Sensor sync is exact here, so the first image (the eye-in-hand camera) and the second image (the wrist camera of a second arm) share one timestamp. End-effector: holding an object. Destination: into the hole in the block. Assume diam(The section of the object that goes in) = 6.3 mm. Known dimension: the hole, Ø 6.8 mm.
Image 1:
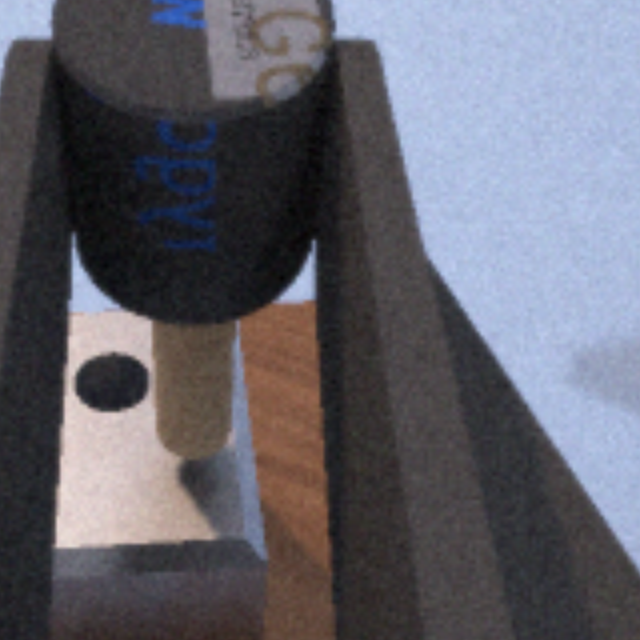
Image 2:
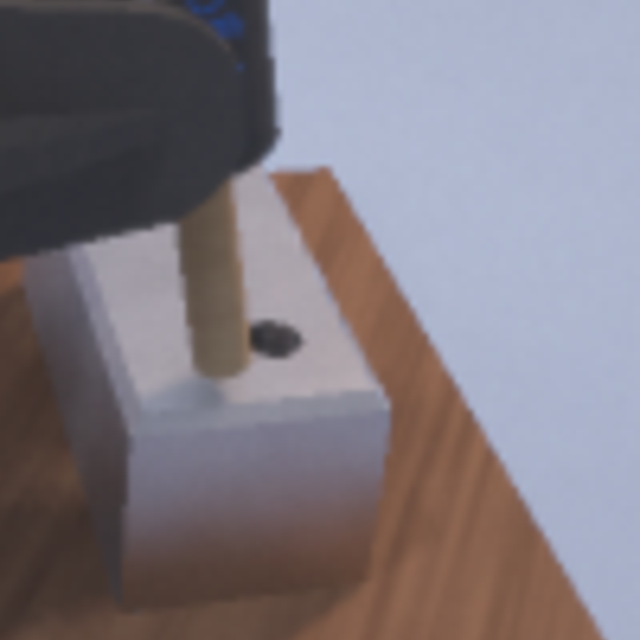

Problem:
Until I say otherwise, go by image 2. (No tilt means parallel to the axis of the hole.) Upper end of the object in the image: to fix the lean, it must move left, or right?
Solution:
right
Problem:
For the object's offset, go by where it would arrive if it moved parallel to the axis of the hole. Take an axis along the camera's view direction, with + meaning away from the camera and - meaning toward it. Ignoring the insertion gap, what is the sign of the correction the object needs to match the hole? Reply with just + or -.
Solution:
+
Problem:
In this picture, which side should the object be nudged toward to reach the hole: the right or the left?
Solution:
It should be nudged toward the right.
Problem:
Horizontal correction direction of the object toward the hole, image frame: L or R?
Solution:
R
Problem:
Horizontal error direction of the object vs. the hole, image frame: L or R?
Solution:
L
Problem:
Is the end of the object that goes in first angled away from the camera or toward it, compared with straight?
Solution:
away
